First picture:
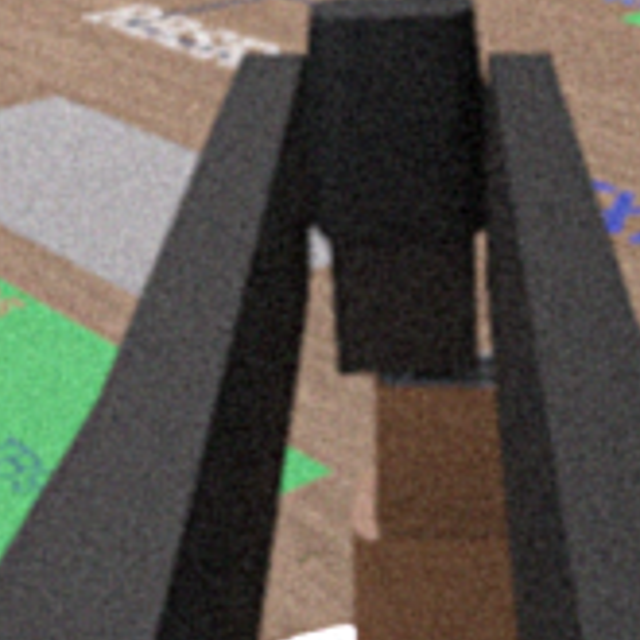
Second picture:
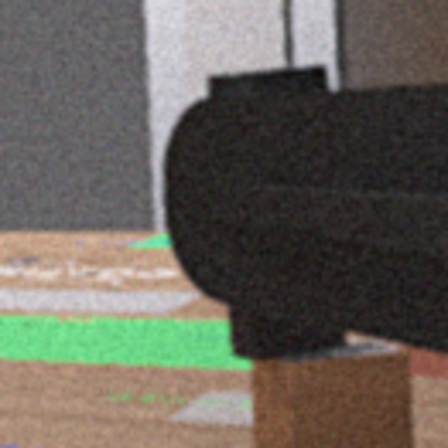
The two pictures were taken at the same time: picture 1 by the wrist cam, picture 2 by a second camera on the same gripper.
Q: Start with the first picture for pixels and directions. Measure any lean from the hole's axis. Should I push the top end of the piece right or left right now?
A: Right
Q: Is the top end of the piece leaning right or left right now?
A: Left
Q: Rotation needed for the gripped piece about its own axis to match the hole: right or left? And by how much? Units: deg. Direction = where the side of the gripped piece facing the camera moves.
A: 2 deg left
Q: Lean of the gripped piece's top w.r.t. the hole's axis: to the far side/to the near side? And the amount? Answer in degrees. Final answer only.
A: 0 deg
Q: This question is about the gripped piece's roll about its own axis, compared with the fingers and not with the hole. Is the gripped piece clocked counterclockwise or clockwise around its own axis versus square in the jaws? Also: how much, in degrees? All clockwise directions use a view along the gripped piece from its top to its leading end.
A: 0 deg
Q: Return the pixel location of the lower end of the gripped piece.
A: (408, 362)
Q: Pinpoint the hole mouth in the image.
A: (467, 368)
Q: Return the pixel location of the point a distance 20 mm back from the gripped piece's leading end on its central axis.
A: (397, 137)
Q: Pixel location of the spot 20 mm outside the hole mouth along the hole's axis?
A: (469, 143)
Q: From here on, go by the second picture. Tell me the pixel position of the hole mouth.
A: (329, 351)
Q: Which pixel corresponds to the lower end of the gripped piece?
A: (289, 351)
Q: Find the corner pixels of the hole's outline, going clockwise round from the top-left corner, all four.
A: (265, 353), (364, 342), (393, 349), (292, 360)
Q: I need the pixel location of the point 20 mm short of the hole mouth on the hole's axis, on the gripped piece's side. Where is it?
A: (322, 170)
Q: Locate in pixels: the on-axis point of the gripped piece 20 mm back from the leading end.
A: (274, 170)
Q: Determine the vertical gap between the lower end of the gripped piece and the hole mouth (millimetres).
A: 0
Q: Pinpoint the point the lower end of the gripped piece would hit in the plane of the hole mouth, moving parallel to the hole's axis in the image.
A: (289, 355)
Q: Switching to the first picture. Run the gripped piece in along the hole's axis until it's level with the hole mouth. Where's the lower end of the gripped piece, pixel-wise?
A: (408, 366)
